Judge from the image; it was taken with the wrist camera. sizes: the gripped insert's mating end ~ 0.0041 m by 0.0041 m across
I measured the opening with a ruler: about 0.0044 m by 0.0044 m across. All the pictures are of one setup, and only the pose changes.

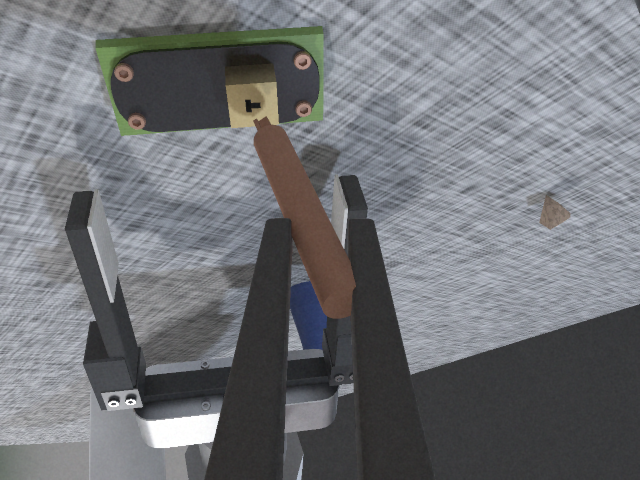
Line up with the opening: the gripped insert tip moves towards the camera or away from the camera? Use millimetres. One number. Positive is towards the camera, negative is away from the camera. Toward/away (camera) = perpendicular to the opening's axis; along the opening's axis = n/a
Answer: +2.8
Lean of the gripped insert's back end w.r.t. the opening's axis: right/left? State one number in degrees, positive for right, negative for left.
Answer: +10.3
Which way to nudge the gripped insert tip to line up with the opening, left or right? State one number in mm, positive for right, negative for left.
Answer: -2.1
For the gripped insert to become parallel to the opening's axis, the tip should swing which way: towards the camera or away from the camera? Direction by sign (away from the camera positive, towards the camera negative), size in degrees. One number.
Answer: -0.1
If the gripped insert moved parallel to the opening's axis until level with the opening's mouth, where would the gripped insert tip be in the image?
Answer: x=260, y=113

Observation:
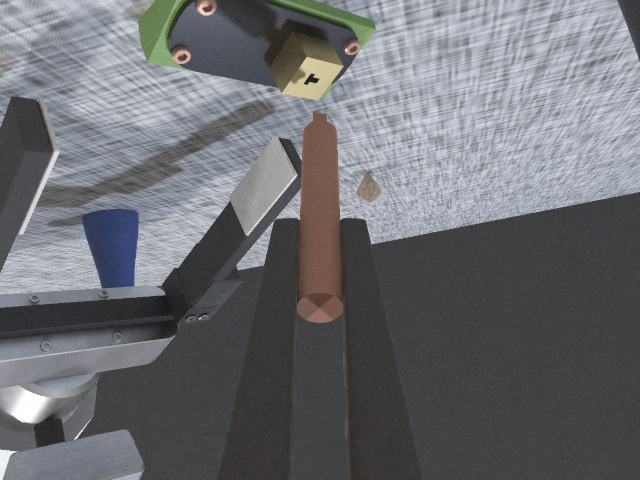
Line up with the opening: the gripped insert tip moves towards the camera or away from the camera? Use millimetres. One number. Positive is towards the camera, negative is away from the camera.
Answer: +2.0
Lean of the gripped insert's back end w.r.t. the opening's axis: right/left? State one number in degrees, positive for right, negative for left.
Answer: -14.5
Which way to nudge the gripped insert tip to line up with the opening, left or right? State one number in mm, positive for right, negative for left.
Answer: +3.1
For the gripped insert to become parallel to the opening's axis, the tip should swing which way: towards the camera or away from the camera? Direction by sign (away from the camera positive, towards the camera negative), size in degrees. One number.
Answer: -24.6
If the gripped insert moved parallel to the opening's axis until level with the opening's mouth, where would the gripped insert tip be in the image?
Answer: x=305, y=88

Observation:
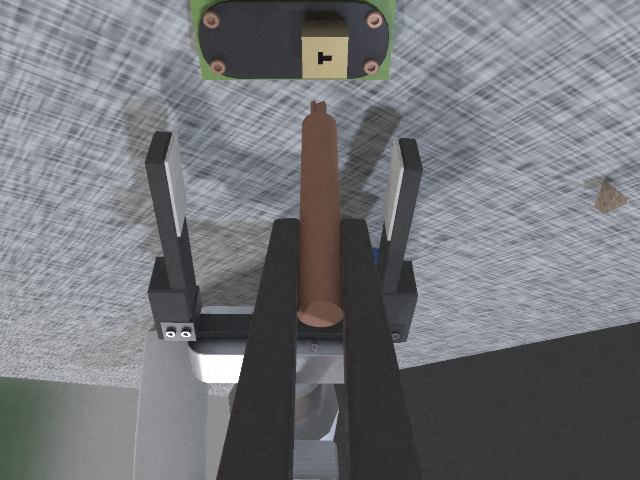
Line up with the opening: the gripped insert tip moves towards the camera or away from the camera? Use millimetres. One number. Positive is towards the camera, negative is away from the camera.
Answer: +0.7
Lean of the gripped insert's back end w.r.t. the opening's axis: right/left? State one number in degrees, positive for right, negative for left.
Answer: +0.1
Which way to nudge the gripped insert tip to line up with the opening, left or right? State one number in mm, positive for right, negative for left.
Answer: +1.9
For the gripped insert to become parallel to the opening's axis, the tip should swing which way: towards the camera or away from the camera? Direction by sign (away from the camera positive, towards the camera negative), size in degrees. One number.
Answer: +3.5
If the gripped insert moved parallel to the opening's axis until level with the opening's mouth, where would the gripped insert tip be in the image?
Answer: x=319, y=60

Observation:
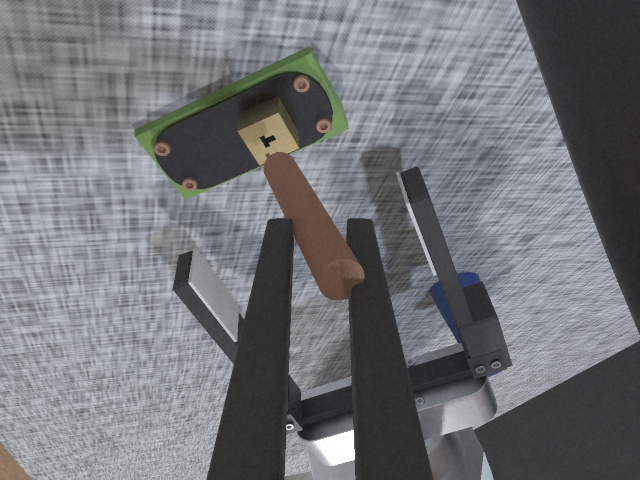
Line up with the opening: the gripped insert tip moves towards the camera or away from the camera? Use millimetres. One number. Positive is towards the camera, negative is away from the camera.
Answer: +0.3
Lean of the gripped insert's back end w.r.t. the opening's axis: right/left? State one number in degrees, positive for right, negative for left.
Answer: +10.8
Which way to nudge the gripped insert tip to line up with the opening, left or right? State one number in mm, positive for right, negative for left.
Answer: -1.5
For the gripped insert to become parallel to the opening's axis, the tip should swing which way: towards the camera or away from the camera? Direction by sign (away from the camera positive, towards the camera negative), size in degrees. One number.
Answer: -12.5
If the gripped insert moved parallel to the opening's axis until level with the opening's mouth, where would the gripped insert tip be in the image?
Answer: x=273, y=140
